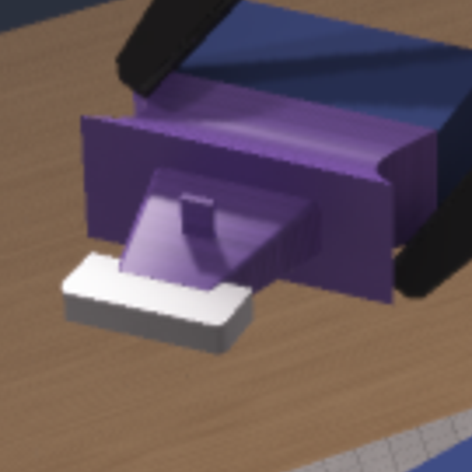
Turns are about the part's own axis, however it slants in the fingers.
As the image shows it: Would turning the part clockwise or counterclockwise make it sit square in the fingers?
Clockwise

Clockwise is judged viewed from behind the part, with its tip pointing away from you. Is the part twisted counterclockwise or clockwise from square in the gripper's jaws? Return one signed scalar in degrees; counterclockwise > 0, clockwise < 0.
-26

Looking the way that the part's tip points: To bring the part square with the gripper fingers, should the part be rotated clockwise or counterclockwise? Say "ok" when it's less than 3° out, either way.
Counterclockwise

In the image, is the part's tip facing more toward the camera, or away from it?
Toward

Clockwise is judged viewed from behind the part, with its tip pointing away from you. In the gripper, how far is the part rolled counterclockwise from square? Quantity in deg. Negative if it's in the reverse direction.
-26
